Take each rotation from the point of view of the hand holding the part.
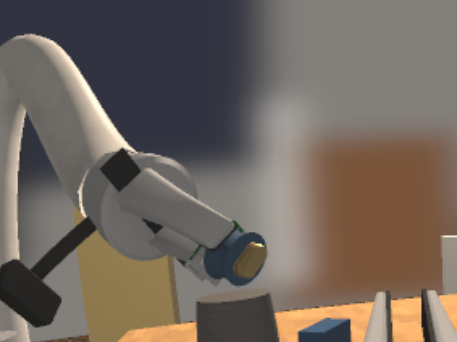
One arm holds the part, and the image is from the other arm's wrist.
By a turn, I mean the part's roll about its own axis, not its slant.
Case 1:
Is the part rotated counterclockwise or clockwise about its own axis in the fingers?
Clockwise
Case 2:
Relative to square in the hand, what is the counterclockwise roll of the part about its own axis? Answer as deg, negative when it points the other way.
-5
